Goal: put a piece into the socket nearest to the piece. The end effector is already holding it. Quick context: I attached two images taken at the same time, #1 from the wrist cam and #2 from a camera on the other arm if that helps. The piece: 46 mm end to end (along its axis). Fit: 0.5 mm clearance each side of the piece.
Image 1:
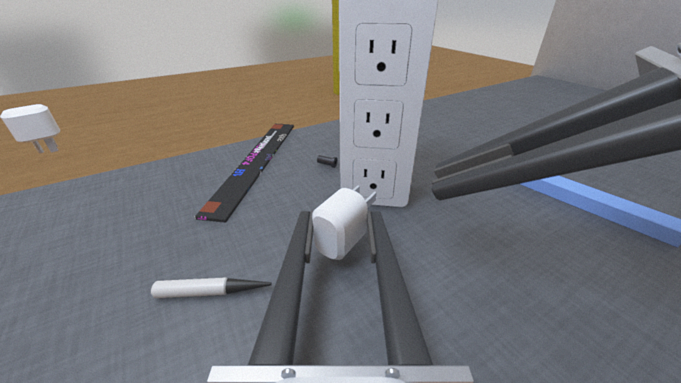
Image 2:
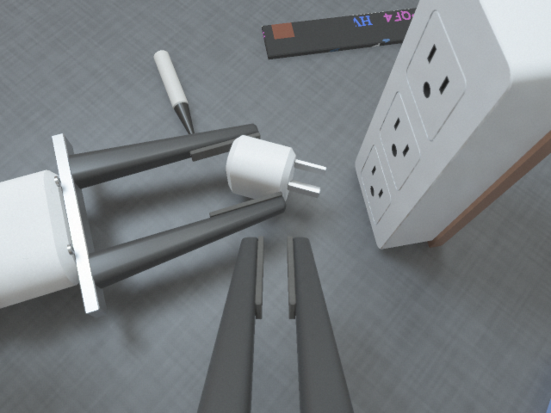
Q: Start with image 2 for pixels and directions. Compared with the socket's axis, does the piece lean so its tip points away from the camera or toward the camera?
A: Toward

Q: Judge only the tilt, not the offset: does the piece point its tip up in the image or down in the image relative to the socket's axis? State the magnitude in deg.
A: Down, 24.4°

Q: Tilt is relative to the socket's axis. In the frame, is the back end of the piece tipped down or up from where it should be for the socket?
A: up

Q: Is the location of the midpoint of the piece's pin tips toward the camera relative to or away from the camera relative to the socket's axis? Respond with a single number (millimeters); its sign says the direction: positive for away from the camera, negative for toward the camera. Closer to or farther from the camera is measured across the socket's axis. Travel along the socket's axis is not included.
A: -0.2
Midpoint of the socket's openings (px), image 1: (373, 179)
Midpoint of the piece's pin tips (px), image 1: (366, 198)
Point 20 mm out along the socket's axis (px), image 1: (372, 194)
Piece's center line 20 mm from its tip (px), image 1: (350, 214)
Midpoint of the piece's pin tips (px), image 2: (321, 187)
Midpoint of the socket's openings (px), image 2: (374, 186)
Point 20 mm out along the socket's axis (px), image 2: (336, 192)
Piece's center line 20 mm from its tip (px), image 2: (282, 176)
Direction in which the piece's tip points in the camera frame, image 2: [0.96, 0.26, -0.08]
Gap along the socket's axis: 27.0 mm
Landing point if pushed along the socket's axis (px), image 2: (373, 178)
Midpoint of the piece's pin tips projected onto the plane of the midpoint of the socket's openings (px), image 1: (369, 177)

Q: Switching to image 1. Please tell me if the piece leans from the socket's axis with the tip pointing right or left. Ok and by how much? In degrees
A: Right, 26.8°
